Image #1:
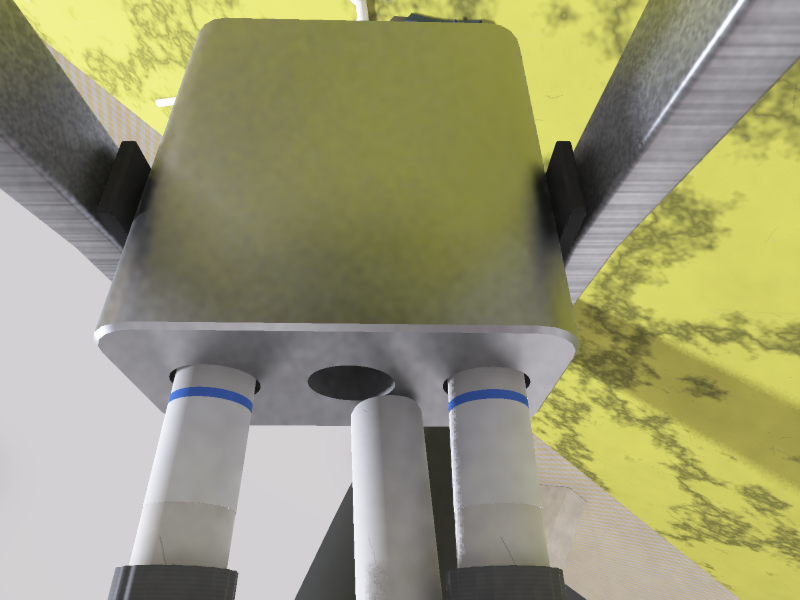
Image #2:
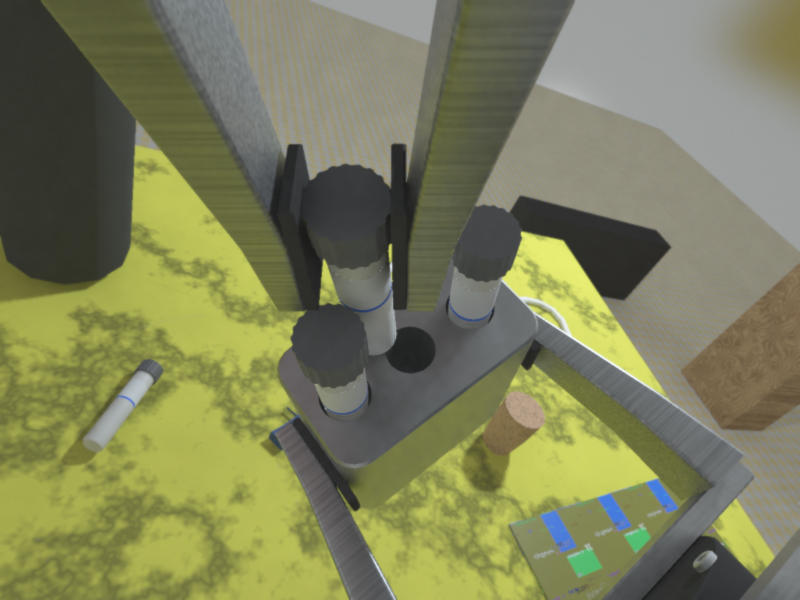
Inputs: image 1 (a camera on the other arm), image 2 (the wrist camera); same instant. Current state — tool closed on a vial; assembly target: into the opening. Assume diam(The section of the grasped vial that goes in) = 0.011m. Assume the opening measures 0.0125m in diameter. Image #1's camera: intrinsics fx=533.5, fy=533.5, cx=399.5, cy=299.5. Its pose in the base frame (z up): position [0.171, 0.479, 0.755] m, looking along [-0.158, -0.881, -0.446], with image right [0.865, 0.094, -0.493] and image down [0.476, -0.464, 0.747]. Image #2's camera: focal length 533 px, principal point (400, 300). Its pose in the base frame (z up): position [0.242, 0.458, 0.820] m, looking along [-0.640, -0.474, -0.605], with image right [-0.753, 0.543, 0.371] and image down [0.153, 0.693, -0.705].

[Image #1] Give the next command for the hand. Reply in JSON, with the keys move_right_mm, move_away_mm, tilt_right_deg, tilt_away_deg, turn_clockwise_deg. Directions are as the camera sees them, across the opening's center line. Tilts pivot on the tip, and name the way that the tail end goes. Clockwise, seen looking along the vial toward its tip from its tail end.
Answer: {"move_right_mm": -5.2, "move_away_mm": -8.0, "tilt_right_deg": -4, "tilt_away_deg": 4, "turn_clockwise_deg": 0}
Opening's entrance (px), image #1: (351, 384)
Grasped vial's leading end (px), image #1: (386, 409)
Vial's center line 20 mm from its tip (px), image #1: (395, 548)
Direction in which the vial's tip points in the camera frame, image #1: [-0.08, -0.81, 0.58]
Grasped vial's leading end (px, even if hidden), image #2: (374, 335)
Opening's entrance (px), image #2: (410, 349)
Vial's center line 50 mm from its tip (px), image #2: (352, 230)
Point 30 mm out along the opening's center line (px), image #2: (412, 287)
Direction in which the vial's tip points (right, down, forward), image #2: [0.03, 0.40, 0.92]
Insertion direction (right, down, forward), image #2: [0.00, 0.48, 0.87]
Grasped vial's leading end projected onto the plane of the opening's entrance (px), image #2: (374, 336)
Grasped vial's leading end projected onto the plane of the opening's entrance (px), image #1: (386, 405)
